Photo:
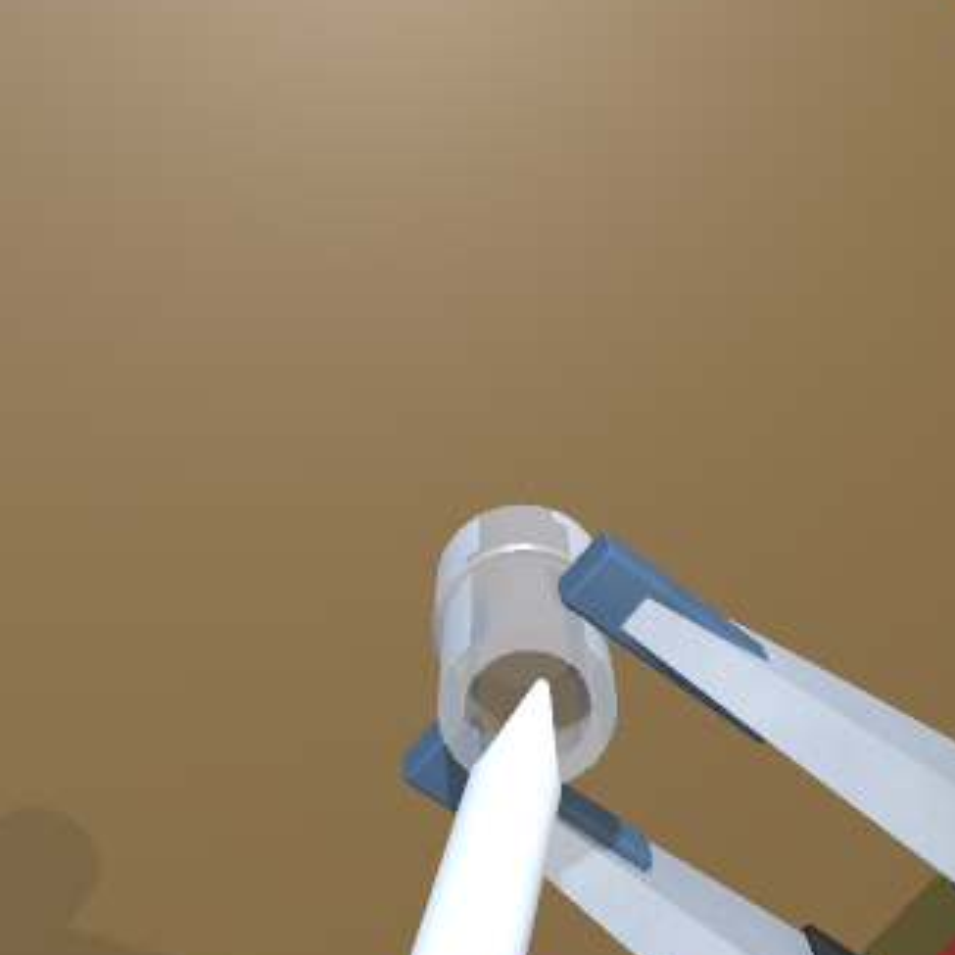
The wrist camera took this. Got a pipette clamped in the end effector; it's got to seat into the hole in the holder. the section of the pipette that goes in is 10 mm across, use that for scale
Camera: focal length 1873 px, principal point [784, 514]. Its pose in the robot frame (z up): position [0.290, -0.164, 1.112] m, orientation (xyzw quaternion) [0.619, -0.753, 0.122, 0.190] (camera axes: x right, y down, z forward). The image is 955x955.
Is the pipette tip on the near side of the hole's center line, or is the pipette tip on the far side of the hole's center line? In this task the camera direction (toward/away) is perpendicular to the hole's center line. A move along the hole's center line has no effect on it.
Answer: Near side
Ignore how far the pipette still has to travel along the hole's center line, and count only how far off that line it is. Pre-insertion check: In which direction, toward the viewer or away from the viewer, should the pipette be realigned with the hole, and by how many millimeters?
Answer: Away from the viewer, 4 mm
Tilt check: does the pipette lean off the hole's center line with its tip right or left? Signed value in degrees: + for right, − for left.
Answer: 8
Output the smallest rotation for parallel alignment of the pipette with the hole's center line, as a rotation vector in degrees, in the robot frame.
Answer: [8, 0, 1]
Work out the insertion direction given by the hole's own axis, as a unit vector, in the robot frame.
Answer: [0.18, -0.32, -0.93]
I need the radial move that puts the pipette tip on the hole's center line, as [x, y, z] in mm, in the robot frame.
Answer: [-3.5, 2.0, -1.4]
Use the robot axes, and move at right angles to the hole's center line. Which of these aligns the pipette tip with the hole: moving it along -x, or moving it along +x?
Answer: -x
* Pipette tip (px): [541, 687]
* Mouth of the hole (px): [528, 709]
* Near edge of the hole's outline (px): [524, 650]
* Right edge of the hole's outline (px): [591, 705]
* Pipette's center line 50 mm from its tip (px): [490, 876]
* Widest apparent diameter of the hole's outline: 128 px
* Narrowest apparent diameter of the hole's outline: 116 px
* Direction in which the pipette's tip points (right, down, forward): [-0.02, -0.31, 0.95]
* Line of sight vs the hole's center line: 23°
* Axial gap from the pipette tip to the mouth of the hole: 2 mm
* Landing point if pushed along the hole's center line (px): [541, 681]
